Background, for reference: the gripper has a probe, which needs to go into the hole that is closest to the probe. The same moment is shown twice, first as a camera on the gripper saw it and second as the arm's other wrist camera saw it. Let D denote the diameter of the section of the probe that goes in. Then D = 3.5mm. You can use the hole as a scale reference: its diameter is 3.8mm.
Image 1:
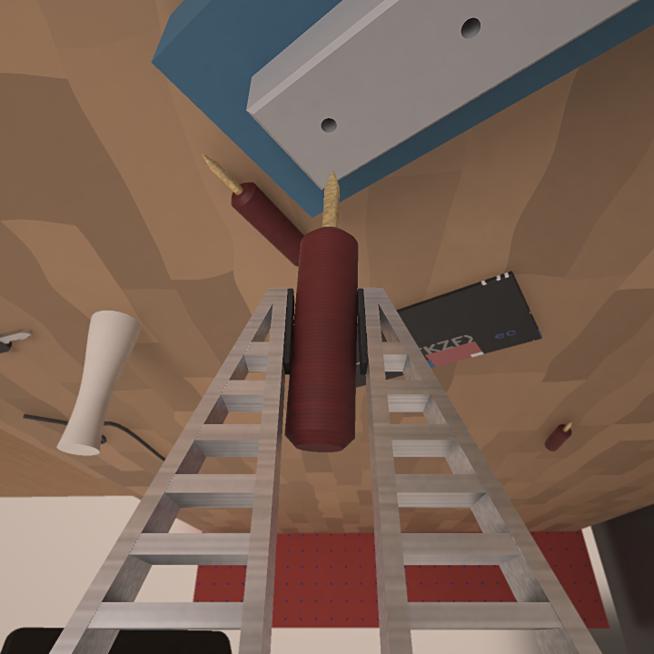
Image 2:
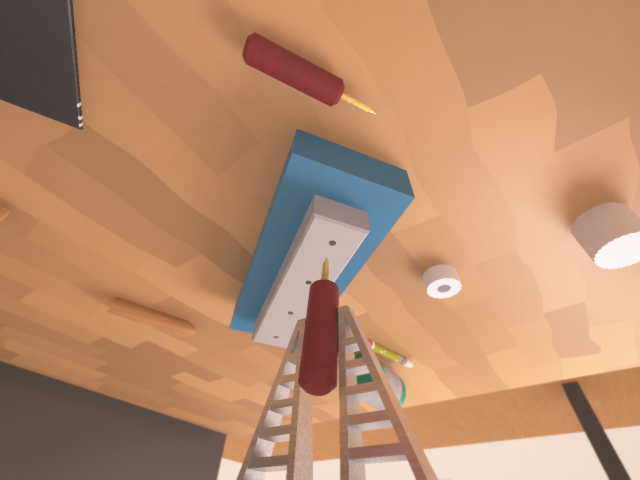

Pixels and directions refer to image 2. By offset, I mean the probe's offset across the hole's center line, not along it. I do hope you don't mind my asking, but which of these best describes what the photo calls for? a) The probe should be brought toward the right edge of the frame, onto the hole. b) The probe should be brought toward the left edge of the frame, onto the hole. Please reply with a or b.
a

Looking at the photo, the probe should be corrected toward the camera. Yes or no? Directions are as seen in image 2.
No

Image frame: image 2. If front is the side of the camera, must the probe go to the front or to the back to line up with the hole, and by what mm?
To the back, 2.5 mm.

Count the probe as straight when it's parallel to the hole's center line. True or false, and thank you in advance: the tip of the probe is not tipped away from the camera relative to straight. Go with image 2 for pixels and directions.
False

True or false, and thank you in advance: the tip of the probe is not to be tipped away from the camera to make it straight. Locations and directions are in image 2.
True

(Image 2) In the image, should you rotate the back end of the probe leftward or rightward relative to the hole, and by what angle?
Rightward, 2°

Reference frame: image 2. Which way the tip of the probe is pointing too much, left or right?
It points too much to the right.

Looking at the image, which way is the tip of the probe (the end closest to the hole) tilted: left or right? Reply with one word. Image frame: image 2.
right
